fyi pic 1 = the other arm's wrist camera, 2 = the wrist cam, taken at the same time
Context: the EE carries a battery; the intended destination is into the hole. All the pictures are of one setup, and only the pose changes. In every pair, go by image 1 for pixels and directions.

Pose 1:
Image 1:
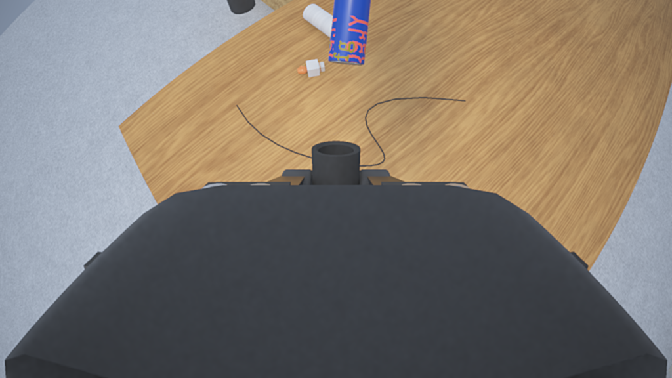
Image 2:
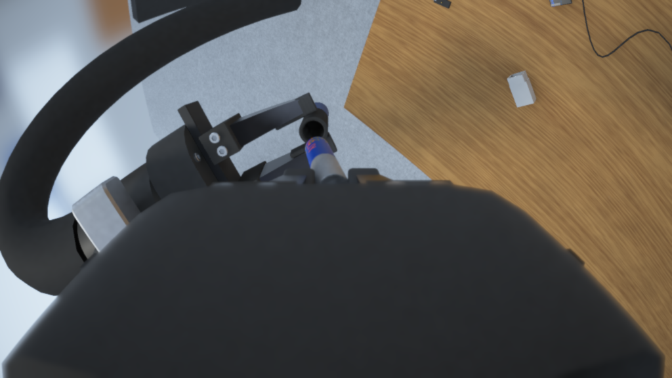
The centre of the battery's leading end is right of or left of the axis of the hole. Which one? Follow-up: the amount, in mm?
Right, 3 mm
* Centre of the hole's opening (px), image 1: (336, 148)

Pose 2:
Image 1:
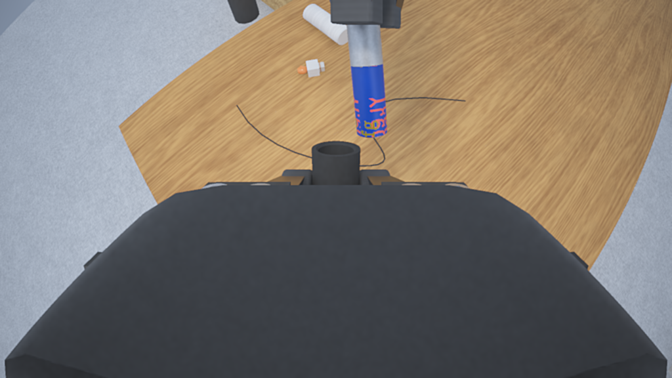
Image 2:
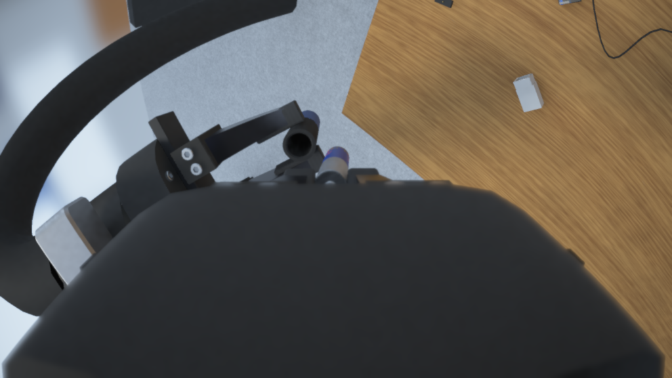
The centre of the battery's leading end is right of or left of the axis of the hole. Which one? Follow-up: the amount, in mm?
Right, 12 mm
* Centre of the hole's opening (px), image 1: (336, 148)
